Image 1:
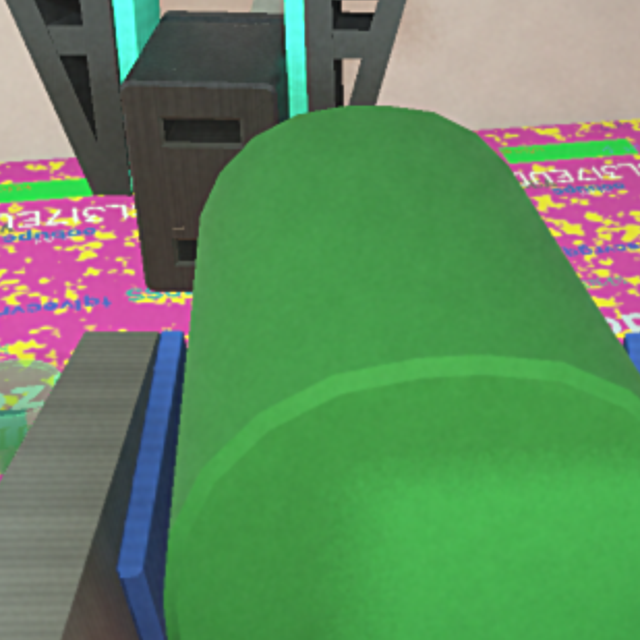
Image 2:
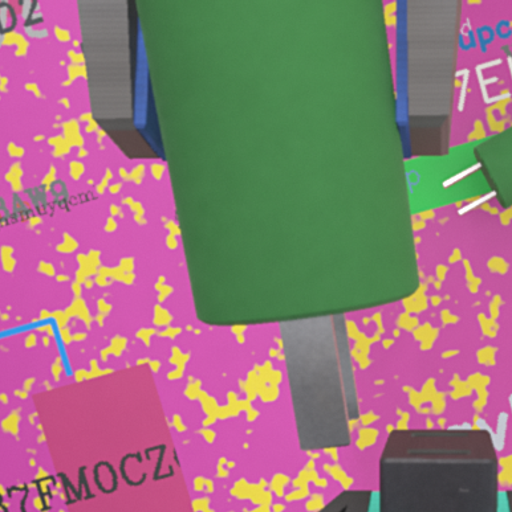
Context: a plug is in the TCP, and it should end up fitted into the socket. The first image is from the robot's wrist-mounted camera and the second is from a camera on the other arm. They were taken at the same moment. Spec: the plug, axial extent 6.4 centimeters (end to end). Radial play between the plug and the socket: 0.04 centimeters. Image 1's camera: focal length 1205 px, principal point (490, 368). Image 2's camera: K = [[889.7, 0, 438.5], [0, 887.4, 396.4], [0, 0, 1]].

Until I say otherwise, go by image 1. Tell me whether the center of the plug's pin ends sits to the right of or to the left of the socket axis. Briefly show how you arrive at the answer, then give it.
Tip at (352, 198), socket at (207, 194)
Gap along the axis ≈ 1.2 mm
Pushed straight in, it lands at (353, 193)
Its miss has a component of 141.5 px to the right
Scale that way ≈ 10.46 px/mm
Offset = 141.5 / 10.46 = 13.5 mm
=> Right
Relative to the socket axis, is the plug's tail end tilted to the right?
Yes
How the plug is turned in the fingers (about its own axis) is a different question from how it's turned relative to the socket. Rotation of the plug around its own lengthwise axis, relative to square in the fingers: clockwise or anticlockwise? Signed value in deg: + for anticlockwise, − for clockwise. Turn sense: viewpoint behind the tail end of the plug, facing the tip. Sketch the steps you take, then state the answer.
Across its tip, its midline runs from (319, 199) to (385, 197)
Square in the fingers, that would run from (319, 199) to (385, 197)
So it's rolled about 0°
=> 0
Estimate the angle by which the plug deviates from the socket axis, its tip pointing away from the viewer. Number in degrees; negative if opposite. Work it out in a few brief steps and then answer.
Tip at (352, 198)
50 mm back along its center line: (415, 466)
If it were straight, that would be at (313, 541)
The difference has a component of 86.7 px toward the viewer
At about 12.84 px/mm, that's 86.7 / 12.84 = 6.8 mm
Its tail end leans asin(6.8 / 50) = 8° that way, so its tip points away from the viewer
=> 8
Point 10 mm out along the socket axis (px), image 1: (191, 241)
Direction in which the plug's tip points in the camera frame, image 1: [-0.18, -0.45, 0.88]
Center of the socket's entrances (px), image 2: (439, 442)
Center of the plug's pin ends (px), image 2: (332, 433)
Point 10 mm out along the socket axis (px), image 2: (439, 367)
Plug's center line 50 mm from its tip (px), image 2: (268, 34)
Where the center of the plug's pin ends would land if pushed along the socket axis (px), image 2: (332, 442)
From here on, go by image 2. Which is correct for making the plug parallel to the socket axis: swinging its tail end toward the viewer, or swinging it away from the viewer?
Away
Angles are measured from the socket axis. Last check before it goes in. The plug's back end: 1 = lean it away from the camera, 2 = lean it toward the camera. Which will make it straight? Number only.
1
